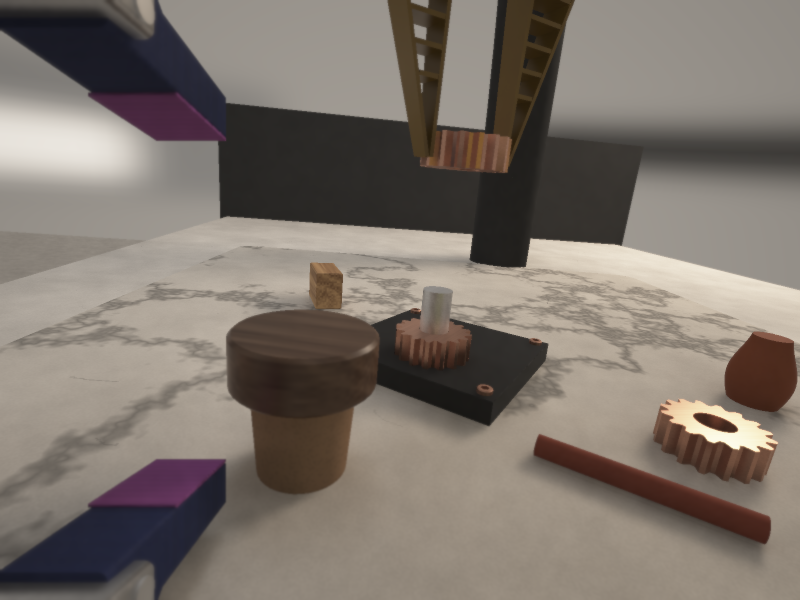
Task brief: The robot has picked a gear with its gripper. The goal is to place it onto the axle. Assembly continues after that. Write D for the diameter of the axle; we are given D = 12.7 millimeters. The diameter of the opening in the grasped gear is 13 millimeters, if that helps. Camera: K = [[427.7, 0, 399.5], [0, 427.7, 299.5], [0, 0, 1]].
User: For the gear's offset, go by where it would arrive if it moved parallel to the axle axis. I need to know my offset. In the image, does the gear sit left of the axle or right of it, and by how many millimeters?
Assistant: Right of it, 4.4 mm
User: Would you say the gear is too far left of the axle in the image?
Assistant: No
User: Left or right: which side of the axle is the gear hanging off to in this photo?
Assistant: right
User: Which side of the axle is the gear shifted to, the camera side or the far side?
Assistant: The camera side, 6.5 mm.
